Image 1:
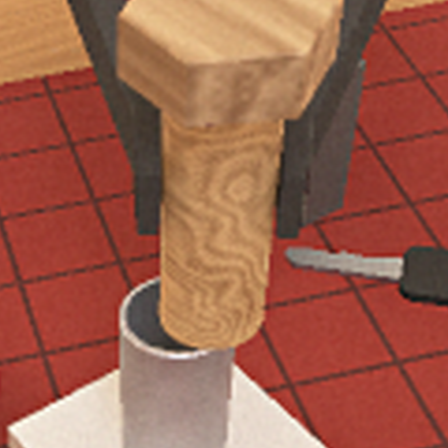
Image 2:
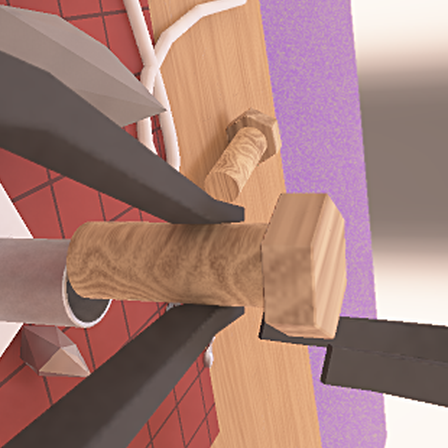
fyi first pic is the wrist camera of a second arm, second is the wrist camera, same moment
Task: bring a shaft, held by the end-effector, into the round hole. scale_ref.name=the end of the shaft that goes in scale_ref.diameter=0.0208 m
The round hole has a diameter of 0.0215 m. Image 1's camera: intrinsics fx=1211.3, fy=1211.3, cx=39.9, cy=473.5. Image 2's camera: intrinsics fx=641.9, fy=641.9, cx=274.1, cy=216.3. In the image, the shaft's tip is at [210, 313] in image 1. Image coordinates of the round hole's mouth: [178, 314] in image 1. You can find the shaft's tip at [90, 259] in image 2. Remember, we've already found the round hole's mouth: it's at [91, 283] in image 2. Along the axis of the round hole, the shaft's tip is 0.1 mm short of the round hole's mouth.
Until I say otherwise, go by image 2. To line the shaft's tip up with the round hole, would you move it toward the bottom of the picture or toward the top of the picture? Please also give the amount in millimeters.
down, 7 mm

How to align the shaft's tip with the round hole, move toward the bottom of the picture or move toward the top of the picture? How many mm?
down, 7 mm

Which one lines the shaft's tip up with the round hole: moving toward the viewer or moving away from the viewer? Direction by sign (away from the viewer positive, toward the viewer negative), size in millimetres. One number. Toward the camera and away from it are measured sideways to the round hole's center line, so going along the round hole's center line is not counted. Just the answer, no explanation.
1

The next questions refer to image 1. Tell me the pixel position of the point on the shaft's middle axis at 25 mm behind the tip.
[217, 215]

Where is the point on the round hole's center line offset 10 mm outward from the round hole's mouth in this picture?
[179, 277]

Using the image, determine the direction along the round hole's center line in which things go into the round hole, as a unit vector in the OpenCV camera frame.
[0.06, 0.63, 0.78]

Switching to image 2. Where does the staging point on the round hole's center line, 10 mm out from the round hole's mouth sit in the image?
[122, 284]

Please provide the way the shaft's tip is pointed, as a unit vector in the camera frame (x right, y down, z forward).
[-0.95, -0.01, 0.32]

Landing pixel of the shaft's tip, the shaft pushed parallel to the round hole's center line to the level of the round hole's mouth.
[90, 259]

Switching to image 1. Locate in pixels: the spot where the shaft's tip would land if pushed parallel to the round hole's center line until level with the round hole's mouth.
[210, 313]
